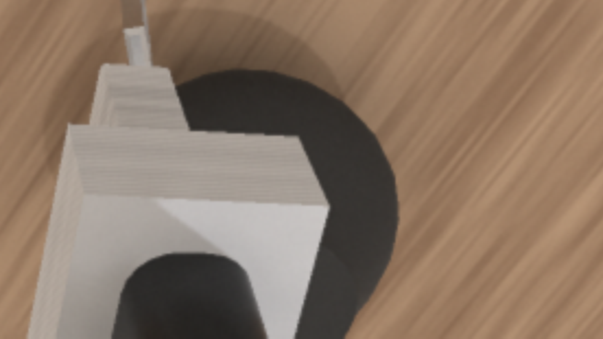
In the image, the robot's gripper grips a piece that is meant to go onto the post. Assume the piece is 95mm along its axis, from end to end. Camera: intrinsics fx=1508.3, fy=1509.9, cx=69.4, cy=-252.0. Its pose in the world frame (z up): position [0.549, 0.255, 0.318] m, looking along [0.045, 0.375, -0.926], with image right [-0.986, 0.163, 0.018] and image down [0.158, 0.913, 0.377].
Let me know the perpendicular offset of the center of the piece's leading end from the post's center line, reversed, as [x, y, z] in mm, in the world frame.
[-3.1, 0.5, 0.0]
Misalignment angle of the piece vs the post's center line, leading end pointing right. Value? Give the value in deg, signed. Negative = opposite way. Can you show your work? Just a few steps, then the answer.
Leading end at (122, 126)
30 mm back along its center line: (168, 290)
If it were straight, that would be at (136, 292)
The difference has a component of 32.5 px right
At about 9.12 px/mm, that's 32.5 / 9.12 = 3.6 mm
Its back end leans asin(3.6 / 30) = 7° that way, so its leading end points left
So: -7
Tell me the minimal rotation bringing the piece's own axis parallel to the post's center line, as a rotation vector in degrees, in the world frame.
[1, 7, 0]
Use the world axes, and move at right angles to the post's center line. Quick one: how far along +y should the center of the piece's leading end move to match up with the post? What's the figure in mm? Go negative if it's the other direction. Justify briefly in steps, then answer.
Move right ≈ 3.1 mm, along [-1.00, 0.07, 0.00]
Move to the far side ≈ 0.3 mm, along [0.07, 1.00, 0.00]
y: 3.1 × 0.07 + 0.3 × 1.0 = 0.5 mm
So: 0.5
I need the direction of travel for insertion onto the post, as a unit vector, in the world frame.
[0.00, 0.00, -1.00]
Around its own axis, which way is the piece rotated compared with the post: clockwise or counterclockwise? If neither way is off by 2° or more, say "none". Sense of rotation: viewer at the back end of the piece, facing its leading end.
clockwise
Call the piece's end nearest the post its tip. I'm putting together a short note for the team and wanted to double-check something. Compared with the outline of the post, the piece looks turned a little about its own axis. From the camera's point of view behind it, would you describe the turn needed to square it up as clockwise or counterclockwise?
Counterclockwise
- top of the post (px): (140, 69)
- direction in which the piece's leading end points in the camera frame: [-0.14, -0.37, 0.92]
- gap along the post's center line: 12.5 mm
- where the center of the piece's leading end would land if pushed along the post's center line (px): (117, 69)
